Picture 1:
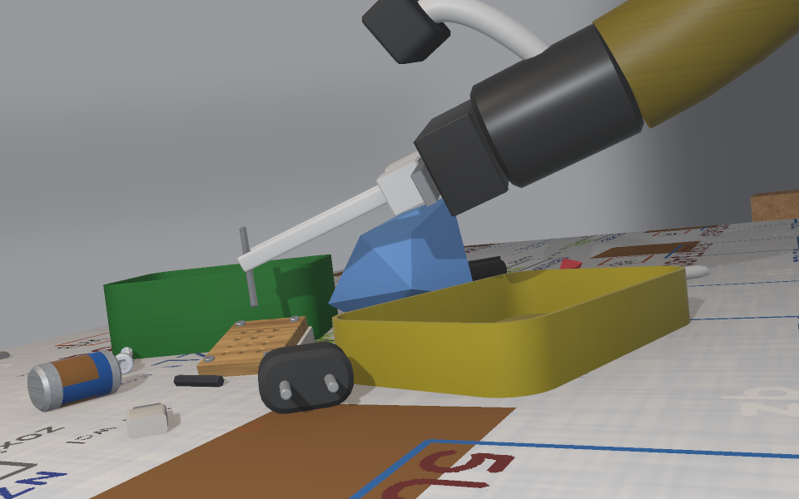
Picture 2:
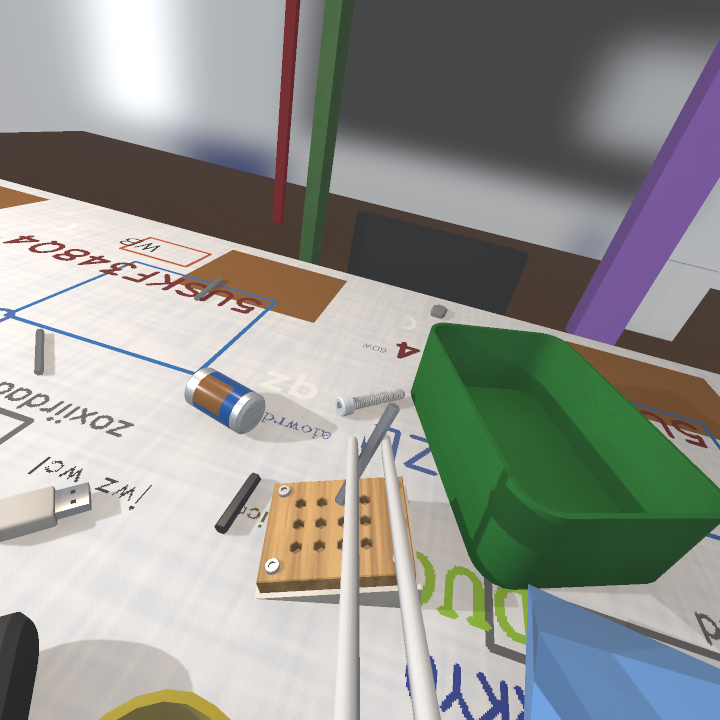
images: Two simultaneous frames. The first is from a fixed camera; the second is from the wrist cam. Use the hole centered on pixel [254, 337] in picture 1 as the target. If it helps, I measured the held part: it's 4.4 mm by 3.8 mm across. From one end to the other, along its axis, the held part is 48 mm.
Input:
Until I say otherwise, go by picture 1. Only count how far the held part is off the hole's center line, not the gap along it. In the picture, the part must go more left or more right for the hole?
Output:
More left
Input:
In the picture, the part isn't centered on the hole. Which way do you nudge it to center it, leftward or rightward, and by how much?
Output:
Leftward, 4 mm
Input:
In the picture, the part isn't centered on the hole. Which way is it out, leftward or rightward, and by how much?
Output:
Rightward, 4 mm
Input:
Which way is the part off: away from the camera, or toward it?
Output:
toward
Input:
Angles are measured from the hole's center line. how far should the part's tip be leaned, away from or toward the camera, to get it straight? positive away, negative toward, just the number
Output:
+29°
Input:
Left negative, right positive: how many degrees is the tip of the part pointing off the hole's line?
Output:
-4°
